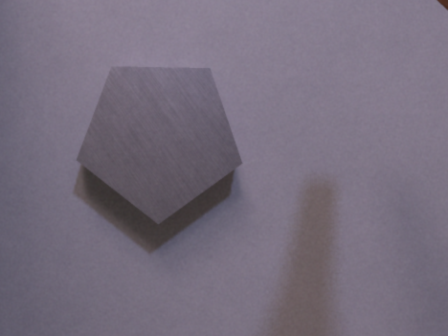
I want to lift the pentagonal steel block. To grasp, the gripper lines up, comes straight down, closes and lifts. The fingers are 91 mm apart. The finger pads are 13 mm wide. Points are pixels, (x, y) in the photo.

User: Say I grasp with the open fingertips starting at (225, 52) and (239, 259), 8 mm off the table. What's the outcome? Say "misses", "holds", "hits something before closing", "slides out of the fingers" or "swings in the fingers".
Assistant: slides out of the fingers
